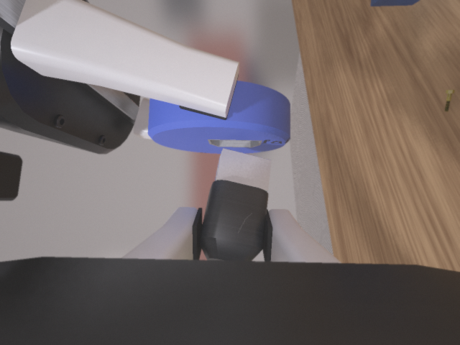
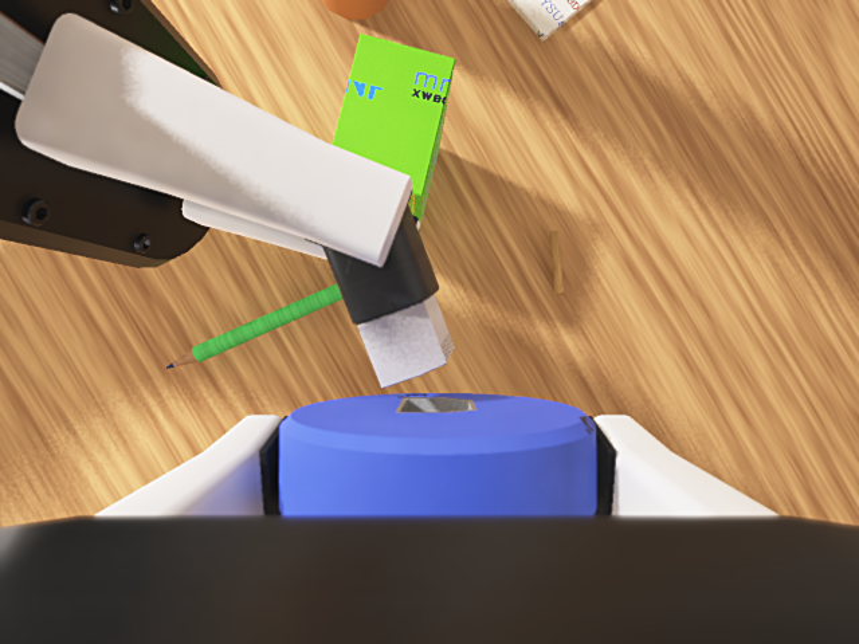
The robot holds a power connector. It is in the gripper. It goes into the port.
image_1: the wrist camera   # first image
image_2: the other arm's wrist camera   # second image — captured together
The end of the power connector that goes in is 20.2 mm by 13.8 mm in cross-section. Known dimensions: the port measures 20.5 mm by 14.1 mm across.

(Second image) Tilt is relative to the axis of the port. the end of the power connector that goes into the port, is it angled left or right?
right
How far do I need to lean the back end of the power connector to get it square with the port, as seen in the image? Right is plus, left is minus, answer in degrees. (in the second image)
21°
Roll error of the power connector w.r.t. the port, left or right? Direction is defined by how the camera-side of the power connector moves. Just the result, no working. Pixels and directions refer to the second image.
left
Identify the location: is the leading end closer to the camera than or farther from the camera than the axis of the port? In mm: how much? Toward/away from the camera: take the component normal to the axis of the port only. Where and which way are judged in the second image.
3.9 mm farther
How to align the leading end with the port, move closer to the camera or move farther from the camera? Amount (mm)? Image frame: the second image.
3.9 mm closer
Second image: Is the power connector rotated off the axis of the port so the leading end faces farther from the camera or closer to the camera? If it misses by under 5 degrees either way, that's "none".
farther
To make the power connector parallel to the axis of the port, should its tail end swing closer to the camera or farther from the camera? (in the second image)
farther
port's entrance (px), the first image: (234, 143)
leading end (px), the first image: (243, 161)
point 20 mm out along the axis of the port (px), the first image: (233, 189)
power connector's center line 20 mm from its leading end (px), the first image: (236, 206)
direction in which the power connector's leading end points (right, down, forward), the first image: [0.16, -0.88, 0.45]
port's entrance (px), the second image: (437, 404)
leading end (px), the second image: (421, 365)
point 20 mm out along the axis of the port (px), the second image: (437, 310)
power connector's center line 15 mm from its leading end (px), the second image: (397, 301)
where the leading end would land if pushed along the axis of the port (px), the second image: (421, 402)
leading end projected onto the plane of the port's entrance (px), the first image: (243, 142)
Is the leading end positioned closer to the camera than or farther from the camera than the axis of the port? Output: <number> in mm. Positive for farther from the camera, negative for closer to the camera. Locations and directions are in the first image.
-3.3
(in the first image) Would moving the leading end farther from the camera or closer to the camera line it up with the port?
farther
